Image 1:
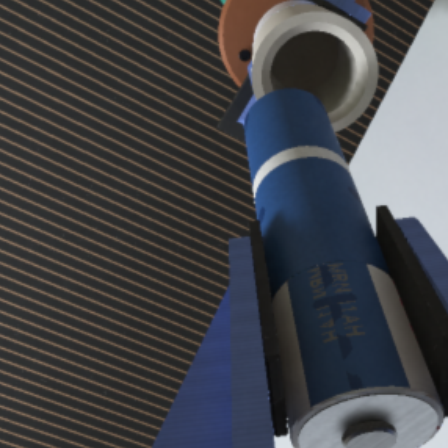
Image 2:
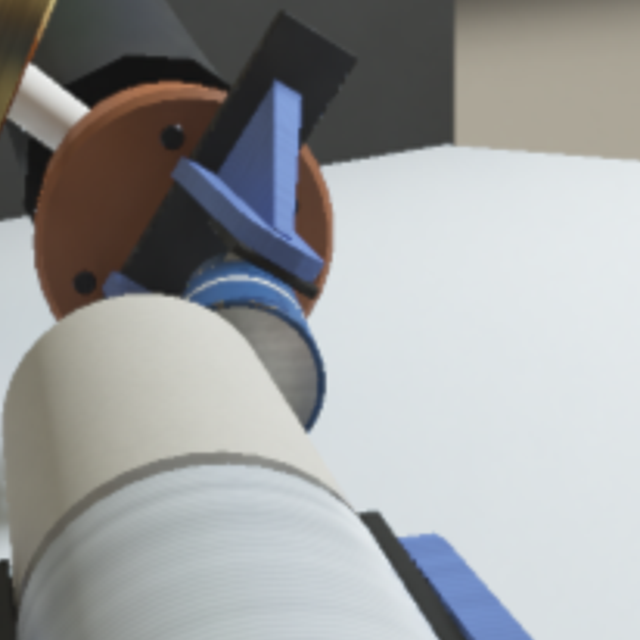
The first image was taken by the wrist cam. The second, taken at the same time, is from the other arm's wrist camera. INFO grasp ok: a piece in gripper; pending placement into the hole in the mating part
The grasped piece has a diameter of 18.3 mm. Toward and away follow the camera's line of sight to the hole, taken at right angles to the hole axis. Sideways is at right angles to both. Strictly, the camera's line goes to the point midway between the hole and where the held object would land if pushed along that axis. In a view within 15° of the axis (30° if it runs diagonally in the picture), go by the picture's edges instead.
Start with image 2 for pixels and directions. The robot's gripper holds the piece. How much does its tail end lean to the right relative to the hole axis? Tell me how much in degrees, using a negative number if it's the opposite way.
7

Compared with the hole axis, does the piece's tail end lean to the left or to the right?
Right

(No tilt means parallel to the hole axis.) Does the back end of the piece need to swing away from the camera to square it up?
No

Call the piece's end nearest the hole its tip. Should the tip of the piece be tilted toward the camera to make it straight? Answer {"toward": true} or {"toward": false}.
{"toward": false}

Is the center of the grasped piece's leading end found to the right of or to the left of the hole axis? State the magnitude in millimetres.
11.2 mm right
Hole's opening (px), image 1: x=314, y=76
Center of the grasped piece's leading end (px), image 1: x=285, y=123
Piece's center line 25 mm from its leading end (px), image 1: x=306, y=201
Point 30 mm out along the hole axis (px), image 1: x=333, y=108
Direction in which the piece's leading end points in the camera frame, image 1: [-0.07, -0.57, 0.82]
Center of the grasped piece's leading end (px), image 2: x=237, y=384
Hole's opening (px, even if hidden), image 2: x=135, y=421
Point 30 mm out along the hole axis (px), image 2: x=100, y=315
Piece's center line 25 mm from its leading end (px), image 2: x=237, y=345
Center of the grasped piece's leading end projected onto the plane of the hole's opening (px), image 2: x=247, y=402
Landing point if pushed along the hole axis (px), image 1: x=284, y=118

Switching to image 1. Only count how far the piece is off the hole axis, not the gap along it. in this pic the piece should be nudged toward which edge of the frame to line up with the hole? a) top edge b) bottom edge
a
